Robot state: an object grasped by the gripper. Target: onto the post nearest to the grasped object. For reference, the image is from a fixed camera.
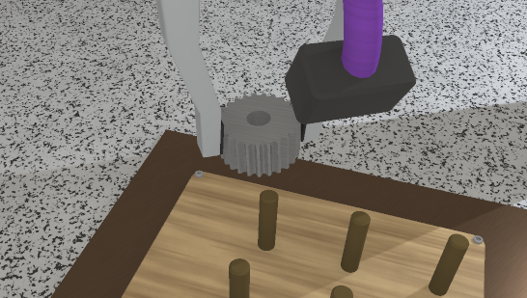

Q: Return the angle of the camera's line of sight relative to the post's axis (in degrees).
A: 45

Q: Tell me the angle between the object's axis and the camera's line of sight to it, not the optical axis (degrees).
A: 48

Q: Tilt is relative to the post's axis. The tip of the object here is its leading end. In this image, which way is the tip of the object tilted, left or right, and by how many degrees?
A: Right, 4 degrees

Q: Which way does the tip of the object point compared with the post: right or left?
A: Right

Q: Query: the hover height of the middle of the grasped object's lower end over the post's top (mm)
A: 40.3

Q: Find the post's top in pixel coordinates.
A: (269, 194)

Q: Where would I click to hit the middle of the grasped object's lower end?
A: (260, 148)

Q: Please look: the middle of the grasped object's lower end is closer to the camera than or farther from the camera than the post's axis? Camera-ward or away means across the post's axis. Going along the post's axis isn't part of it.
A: Closer

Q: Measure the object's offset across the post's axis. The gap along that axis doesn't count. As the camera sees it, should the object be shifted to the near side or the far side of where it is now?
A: the far side

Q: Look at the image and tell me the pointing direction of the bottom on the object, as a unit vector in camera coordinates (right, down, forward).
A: [0.04, 0.68, 0.73]

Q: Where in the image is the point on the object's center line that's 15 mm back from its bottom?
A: (259, 128)

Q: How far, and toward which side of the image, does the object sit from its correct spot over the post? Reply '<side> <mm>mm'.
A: left 6.8mm

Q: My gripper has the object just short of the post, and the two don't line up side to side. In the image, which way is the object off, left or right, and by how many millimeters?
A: Left, 6.8 mm

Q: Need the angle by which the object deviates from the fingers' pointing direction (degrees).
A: 7

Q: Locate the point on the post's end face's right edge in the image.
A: (276, 195)

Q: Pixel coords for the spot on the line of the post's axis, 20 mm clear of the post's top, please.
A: (270, 172)

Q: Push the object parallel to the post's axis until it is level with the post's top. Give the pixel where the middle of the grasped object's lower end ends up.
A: (258, 196)
